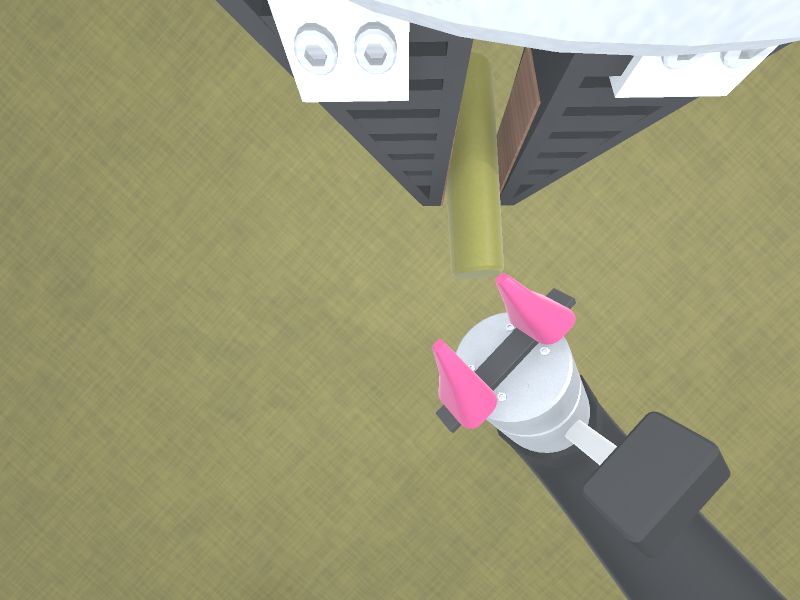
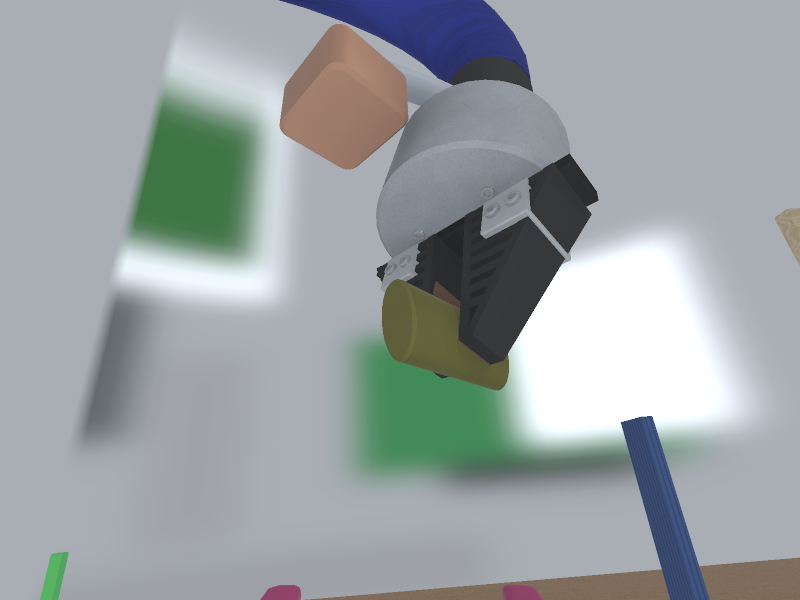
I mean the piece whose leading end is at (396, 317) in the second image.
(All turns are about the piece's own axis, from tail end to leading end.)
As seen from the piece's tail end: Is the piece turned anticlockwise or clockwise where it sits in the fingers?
clockwise
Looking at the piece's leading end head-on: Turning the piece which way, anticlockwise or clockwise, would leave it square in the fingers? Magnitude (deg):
clockwise, 7°
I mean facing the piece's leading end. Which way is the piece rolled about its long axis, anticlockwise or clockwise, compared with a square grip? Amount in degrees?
anticlockwise, 7°
